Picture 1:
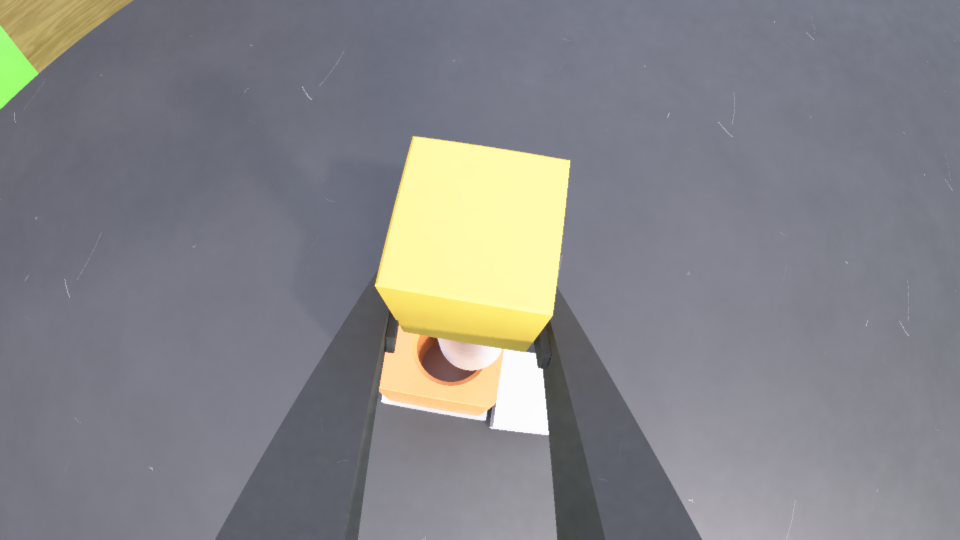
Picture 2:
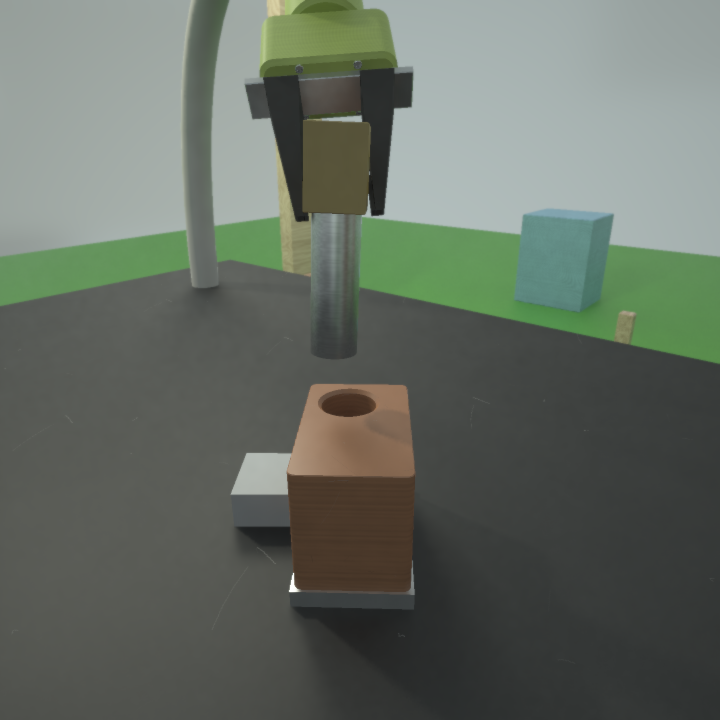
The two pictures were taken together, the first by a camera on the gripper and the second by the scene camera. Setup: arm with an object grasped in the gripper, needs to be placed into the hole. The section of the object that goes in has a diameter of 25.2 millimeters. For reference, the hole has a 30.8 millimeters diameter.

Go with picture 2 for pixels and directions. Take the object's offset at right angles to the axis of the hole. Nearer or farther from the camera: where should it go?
nearer
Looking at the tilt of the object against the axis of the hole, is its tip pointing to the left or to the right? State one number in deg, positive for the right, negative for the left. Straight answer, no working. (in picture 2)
-3
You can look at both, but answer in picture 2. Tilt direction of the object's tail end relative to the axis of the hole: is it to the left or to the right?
Right
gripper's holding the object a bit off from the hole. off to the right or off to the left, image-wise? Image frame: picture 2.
to the left
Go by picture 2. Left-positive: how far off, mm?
8 mm
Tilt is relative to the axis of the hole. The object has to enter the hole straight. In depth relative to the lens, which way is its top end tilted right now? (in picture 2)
Away from the lens
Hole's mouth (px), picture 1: (450, 347)
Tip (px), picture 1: (471, 338)
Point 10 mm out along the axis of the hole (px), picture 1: (451, 343)
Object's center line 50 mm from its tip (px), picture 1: (473, 307)
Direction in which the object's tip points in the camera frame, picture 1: [-0.03, 0.31, 0.95]
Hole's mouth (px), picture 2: (348, 402)
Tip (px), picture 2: (333, 351)
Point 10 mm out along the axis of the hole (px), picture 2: (348, 385)
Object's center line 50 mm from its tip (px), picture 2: (335, 259)
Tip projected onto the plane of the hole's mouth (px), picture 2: (334, 401)
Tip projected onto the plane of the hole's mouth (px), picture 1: (467, 352)
